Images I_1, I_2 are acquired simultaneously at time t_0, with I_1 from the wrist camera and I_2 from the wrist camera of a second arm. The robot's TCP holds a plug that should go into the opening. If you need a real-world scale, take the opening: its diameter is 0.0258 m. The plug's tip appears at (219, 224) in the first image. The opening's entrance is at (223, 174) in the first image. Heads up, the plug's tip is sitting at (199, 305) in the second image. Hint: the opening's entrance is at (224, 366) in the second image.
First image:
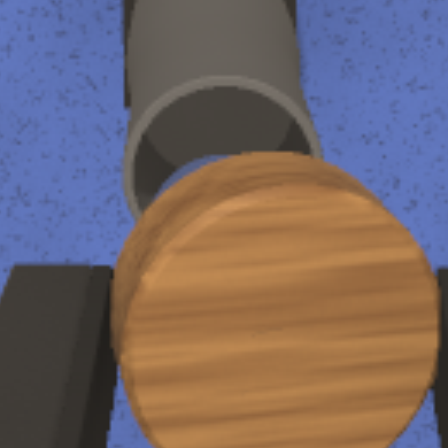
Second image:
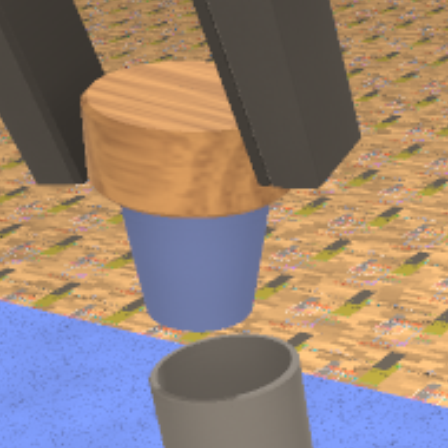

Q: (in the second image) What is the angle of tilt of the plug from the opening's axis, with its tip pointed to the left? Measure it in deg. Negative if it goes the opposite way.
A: 8
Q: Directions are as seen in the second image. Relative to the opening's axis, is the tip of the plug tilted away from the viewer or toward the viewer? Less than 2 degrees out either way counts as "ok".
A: Away
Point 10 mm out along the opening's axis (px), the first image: (225, 197)
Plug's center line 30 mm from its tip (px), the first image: (270, 314)
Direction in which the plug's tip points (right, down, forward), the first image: [-0.23, -0.16, 0.96]
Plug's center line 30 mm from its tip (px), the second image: (193, 146)
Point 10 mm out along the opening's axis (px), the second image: (215, 317)
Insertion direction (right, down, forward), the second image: [0.09, 0.84, 0.53]
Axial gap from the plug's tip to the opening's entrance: 13.4 mm
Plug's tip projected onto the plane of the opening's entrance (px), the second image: (212, 371)
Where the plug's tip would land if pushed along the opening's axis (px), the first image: (216, 191)
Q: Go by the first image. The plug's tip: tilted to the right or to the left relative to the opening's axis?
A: Left
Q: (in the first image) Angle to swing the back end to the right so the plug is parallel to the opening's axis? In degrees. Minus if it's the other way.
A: -9
